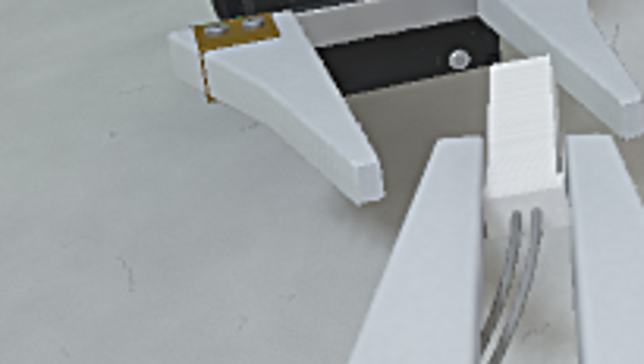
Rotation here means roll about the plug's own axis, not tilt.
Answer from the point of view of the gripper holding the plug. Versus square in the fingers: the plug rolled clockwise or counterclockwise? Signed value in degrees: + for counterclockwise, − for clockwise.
10

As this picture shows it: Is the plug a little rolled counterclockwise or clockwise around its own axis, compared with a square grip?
counterclockwise
